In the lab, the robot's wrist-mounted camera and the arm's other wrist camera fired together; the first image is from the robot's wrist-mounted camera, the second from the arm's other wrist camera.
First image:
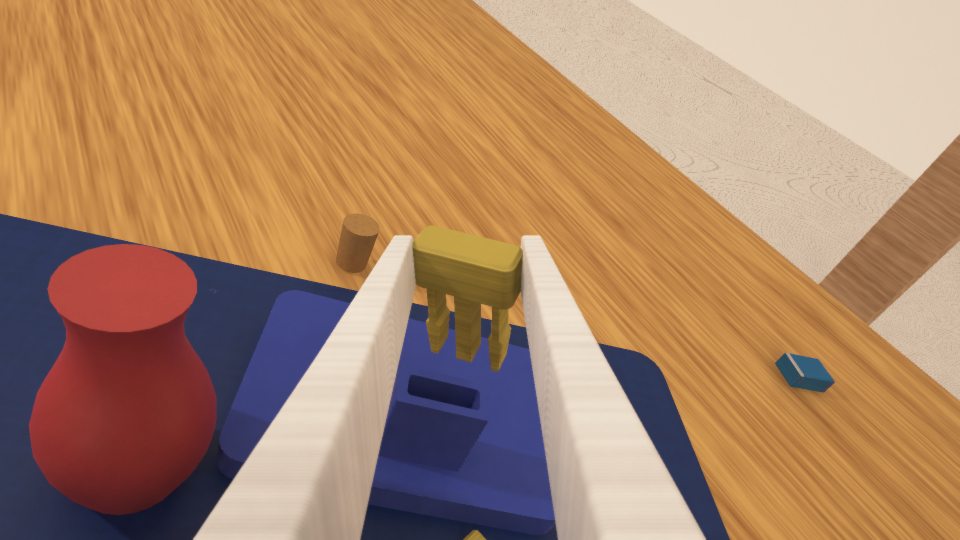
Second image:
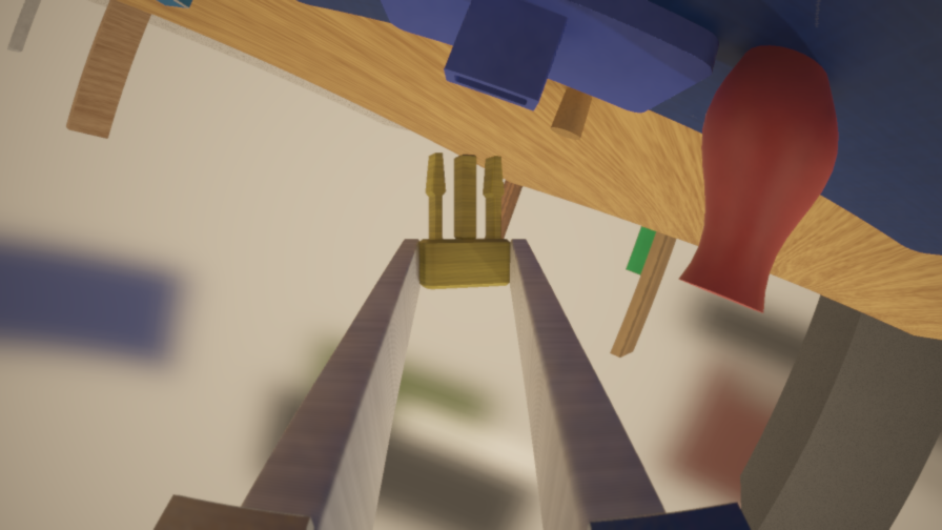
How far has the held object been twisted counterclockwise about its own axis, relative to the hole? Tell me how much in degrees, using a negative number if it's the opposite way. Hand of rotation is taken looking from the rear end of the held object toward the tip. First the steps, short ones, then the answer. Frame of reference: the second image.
Across its tip, its midline runs from (431, 154) to (496, 157)
Matched to the hole, that would run from (430, 156) to (499, 155)
So it's rolled about 21° clockwise
Answer: -21
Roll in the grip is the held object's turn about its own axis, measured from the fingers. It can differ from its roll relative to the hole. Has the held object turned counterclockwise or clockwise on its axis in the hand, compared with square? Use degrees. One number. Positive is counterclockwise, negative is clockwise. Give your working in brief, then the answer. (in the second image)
Across its tip, its midline runs from (431, 154) to (496, 157)
Square in the fingers, that would run from (430, 156) to (499, 155)
So it's rolled about 22° clockwise
Answer: -22
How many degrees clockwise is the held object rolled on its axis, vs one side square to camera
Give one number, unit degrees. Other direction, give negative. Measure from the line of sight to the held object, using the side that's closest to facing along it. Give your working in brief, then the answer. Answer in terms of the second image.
Across its tip, its midline runs from (431, 154) to (496, 157)
Square to the camera, that would run from (430, 156) to (499, 156)
So it's rolled about 21° clockwise
Answer: 21
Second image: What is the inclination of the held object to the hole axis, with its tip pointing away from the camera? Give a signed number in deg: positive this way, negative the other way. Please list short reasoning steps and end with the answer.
If it were straight, the held object would be seen about 84° from end-on
It's seen about 82° from end-on
Its rear end leans 84 - 82 = 2° towards the camera, so its tip points away from the camera
Answer: 2
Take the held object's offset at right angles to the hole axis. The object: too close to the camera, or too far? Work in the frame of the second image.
Too close
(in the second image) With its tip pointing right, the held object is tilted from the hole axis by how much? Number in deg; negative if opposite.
-20
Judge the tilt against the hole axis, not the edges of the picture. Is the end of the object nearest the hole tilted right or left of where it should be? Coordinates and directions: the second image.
left
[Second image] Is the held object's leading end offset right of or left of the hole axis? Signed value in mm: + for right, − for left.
-0.4
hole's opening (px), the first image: (444, 392)
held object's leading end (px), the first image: (468, 352)
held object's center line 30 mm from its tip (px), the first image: (467, 272)
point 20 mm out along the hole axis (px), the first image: (465, 350)
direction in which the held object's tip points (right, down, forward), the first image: [0.00, 0.77, 0.64]
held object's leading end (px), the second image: (465, 155)
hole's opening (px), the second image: (490, 90)
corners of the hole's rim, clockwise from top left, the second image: (454, 74), (528, 100), (525, 105), (455, 81)
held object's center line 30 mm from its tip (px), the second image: (465, 256)
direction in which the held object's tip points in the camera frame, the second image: [0.00, -1.00, -0.08]
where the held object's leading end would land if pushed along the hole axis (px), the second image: (490, 87)
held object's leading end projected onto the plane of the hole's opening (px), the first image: (444, 400)
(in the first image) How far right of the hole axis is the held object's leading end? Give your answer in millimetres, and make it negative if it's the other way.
1.2
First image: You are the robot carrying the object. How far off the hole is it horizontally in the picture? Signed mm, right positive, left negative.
+1.2 mm
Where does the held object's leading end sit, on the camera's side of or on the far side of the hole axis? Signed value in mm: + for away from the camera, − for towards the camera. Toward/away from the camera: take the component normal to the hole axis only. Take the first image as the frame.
-2.8
